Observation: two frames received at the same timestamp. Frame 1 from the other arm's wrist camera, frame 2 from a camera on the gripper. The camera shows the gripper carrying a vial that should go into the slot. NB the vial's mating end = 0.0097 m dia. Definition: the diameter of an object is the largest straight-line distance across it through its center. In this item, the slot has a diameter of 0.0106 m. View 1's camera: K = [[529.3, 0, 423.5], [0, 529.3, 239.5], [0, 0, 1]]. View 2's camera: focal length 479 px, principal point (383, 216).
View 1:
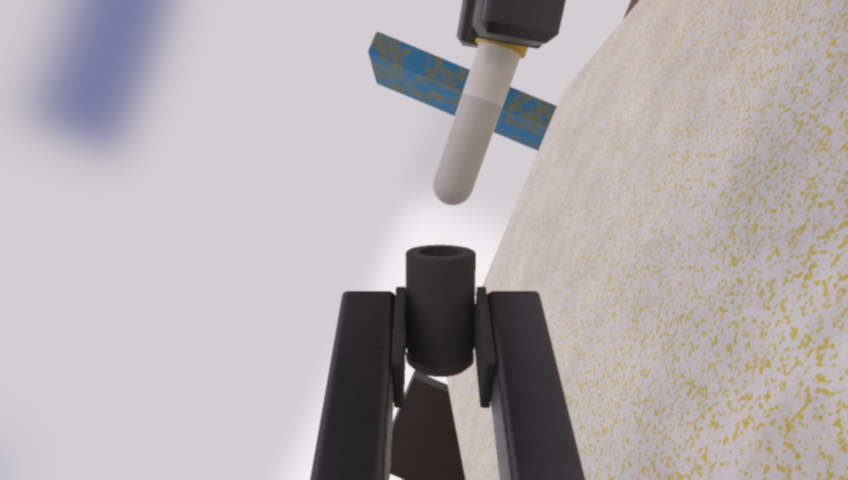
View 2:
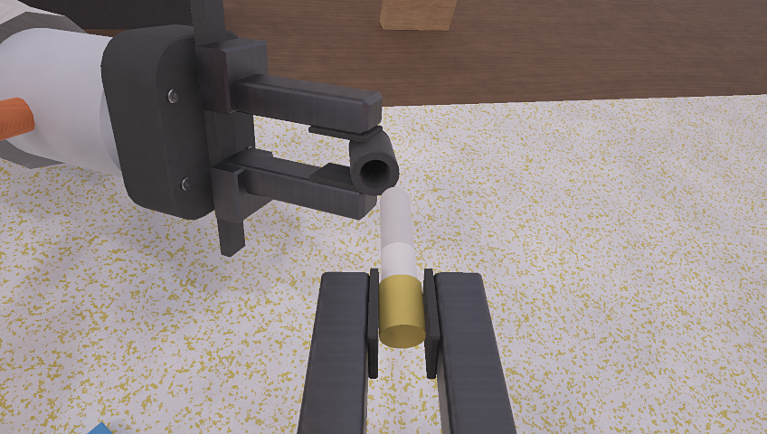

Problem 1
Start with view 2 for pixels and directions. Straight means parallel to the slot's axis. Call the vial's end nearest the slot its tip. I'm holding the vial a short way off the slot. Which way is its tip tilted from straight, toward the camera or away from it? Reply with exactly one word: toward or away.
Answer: toward
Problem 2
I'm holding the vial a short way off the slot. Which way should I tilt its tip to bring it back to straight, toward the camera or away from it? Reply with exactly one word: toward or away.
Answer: away
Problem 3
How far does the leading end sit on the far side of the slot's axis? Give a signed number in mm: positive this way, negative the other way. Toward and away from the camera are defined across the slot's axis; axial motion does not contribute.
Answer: 2.9
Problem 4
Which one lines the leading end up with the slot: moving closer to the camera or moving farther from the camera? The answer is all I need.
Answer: closer
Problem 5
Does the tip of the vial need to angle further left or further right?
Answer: Further left
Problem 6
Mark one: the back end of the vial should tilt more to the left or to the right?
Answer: right
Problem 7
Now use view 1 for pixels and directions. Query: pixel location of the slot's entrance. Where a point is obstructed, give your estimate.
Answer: (440, 251)
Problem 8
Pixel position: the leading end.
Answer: (446, 203)
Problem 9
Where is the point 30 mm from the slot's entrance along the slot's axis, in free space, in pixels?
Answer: (441, 119)
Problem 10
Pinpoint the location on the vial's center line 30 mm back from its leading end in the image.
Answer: (489, 79)
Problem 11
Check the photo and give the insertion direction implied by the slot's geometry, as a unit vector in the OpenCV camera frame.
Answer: [0.00, 0.98, 0.19]
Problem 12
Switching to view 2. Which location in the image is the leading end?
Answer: (394, 192)
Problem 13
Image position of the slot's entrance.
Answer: (375, 174)
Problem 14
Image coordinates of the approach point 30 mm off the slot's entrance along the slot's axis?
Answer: (383, 216)
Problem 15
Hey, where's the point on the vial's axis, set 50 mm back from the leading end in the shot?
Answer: (402, 331)
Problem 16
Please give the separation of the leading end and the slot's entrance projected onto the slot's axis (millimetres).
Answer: 10.5 mm
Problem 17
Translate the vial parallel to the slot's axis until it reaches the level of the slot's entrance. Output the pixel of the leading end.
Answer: (391, 178)
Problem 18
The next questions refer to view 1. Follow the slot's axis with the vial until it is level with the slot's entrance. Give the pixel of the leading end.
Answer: (446, 246)
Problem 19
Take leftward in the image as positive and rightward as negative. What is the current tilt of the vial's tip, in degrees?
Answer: 18.5°
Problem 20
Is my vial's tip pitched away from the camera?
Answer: Yes.
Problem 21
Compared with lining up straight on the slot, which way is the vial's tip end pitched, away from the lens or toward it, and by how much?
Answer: Away from the lens, 2.0°
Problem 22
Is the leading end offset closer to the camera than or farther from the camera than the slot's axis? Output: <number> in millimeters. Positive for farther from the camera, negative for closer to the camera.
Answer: 5.4
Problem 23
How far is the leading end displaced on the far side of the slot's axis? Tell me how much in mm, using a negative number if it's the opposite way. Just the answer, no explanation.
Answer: 5.4
